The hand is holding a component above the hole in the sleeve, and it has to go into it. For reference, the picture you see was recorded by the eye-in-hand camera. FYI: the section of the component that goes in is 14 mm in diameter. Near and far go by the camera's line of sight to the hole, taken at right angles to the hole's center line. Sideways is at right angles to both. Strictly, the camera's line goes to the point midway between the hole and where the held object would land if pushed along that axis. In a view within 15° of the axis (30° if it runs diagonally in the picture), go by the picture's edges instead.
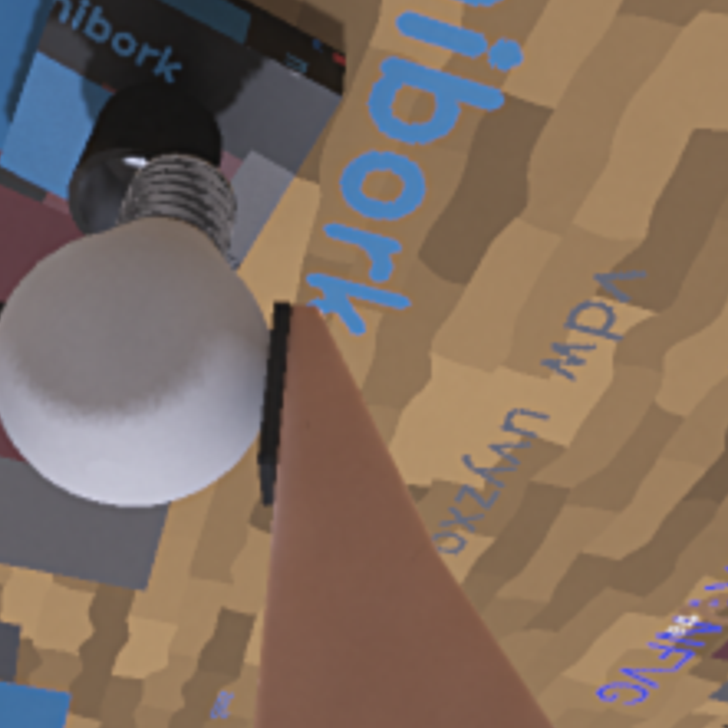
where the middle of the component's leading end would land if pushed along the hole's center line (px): (186, 190)
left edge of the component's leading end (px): (133, 179)
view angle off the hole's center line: 37 deg
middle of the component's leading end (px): (184, 197)
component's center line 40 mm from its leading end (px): (120, 429)
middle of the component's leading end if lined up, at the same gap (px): (134, 216)
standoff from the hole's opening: 1.6 mm
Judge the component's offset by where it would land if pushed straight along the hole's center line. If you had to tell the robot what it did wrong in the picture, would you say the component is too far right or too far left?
I'd say it's too far right.
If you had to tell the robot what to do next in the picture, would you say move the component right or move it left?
I'd say move it left.
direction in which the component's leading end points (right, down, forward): [0.03, -0.71, 0.70]
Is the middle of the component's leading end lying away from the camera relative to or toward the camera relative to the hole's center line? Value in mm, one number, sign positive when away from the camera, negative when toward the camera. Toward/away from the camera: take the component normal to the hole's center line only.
-5.4
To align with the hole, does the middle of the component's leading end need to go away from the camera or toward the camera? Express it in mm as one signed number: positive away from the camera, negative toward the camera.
5.4
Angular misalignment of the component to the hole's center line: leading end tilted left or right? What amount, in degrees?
0 deg
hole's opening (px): (137, 209)
